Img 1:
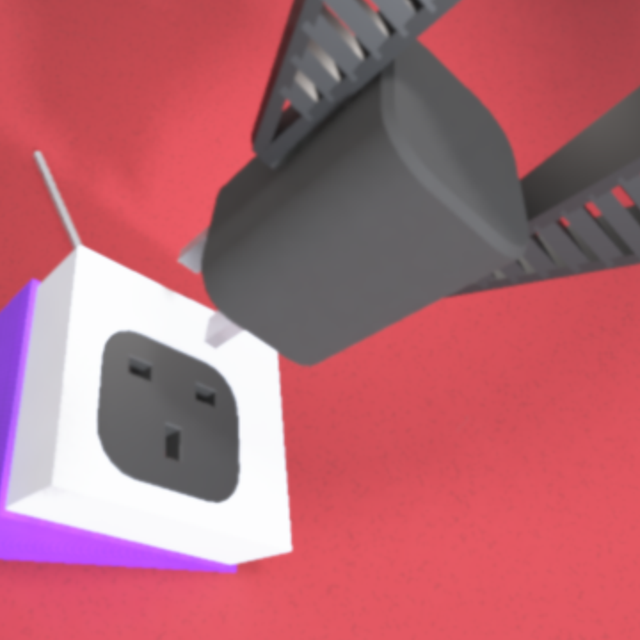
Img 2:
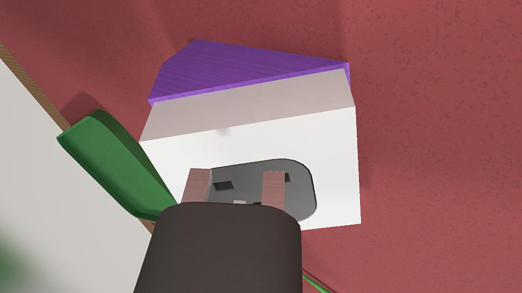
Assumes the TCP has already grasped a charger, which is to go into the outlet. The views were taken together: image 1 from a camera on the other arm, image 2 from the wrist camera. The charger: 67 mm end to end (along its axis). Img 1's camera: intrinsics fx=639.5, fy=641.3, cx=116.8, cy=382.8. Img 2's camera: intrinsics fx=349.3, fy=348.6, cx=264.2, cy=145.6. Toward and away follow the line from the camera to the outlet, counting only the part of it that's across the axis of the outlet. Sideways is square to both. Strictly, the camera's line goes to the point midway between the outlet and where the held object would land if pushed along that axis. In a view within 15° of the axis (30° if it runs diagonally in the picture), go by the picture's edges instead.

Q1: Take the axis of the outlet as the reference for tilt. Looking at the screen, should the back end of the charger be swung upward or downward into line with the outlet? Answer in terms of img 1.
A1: downward
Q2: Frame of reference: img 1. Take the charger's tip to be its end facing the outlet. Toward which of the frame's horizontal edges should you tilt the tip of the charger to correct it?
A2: Toward the top edge
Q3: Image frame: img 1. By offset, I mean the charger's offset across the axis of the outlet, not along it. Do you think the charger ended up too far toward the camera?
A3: No
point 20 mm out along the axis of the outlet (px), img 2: (255,242)
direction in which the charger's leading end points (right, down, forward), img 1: [-0.53, 0.38, 0.76]
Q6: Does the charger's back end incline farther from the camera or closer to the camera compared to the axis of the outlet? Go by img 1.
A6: closer
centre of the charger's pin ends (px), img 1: (215,312)
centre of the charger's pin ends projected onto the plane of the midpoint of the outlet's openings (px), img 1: (175,337)
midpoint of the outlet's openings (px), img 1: (174,415)
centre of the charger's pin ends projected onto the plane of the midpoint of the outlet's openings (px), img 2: (242,157)
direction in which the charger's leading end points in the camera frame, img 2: [0.06, -0.70, 0.71]
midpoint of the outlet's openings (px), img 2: (256,197)
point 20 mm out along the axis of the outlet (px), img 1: (229,386)
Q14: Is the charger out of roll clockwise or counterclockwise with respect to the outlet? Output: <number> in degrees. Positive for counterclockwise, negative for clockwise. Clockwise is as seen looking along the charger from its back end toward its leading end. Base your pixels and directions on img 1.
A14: -12
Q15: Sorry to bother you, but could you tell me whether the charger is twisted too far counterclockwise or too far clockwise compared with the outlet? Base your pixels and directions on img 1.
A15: Clockwise
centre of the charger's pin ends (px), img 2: (239,192)
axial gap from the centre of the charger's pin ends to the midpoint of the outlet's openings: 1.56 cm
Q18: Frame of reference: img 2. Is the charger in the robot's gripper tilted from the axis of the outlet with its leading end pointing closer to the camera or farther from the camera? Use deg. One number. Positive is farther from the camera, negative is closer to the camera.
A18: -1
